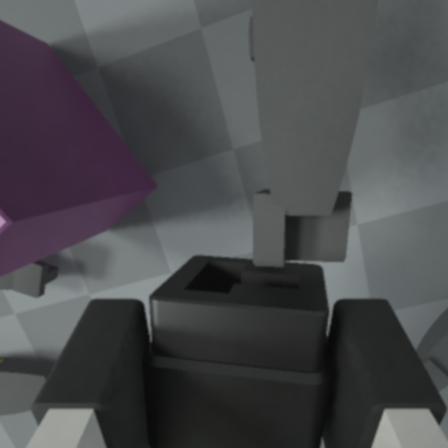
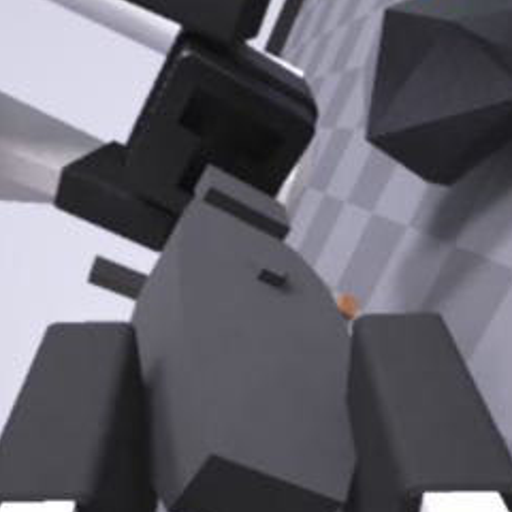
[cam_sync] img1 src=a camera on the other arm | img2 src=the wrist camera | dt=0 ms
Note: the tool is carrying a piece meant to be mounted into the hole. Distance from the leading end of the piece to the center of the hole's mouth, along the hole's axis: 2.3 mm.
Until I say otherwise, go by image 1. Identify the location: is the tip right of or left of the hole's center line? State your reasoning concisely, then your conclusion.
Tip at (300, 258), hole at (247, 277)
Gap along the axis ≈ 2.3 mm
Pushed straight in, it lands at (299, 271)
Its miss has a component of 50.7 px right
Scale that way ≈ 5.97 px/mm
Offset = 50.7 / 5.97 = 8.5 mm
Answer: right
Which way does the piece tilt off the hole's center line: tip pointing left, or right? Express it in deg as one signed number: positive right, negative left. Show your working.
Tip at (300, 258)
30 mm back along its center line: (311, 52)
If it were straight, that would be at (321, 50)
The difference has a component of 9.2 px left
At about 7.07 px/mm, that's 9.2 / 7.07 = 1.3 mm
Its back end leans asin(1.3 / 30) = 2° that way, so its tip points right
Answer: 2
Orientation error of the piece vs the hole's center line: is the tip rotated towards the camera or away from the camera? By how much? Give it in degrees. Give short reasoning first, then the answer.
If it were straight, the piece would be seen about 76° from end-on
It's seen about 78° from end-on
Its back end leans 78 - 76 = 2° away from the camera, so its tip points towards the camera
Answer: towards, 2 degrees
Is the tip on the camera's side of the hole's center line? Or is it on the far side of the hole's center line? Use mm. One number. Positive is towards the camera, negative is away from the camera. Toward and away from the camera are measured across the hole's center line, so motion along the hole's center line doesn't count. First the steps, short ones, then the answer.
Image 1: tip at (300, 258), hole at (247, 277)
Image 2: tip at (225, 218), hole at (216, 156)
Let g be the gap along the axis, d the offset away from image 1's camera, and s the offset to the right in image 1
s ≈ 8.5 mm
In image 1 it looks 3.8 mm out along the axis: 0.95 g + 0.3 d - 0.02 s = 3.8
In image 2 it looks 2.2 mm across the axis (right is positive): 0.93 d - 0.38 s = 2.2
Solving: g = 2.3 mm, d = 5.8 mm
Answer: -5.8
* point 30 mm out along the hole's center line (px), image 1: (258, 59)
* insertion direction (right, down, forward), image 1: [-0.04, 0.92, 0.39]
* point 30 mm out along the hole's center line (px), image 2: (211, 236)
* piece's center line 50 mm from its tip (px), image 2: (245, 407)
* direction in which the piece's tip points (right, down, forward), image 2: [-0.06, -0.54, 0.84]
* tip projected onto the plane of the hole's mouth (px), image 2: (225, 212)
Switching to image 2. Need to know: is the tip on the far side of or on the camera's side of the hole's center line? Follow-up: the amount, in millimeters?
far side, 10.1 mm
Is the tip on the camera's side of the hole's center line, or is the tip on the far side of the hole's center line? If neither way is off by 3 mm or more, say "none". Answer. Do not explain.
far side
